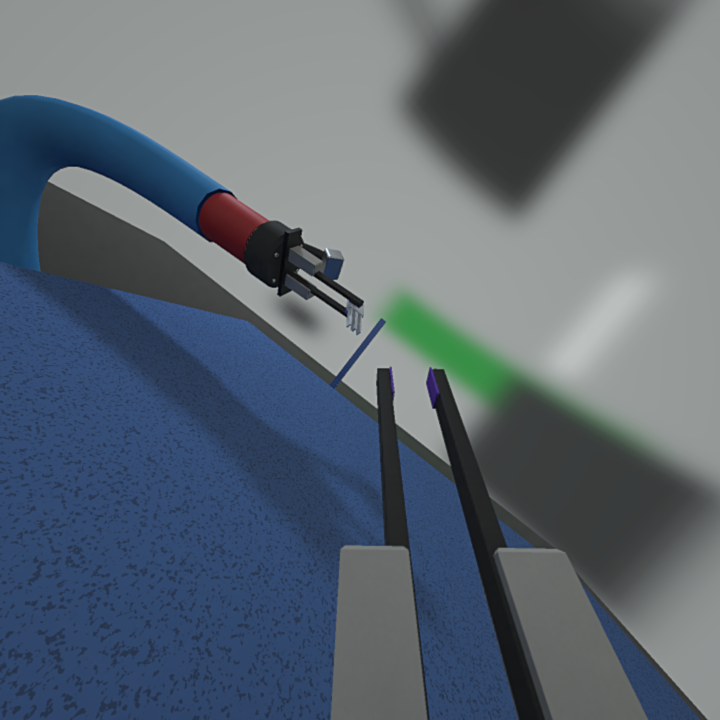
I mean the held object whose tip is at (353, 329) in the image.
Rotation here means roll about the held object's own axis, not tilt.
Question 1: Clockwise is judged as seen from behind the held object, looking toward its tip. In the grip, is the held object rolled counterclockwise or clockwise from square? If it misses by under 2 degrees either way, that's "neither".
Counterclockwise
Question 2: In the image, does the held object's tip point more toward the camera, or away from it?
Toward
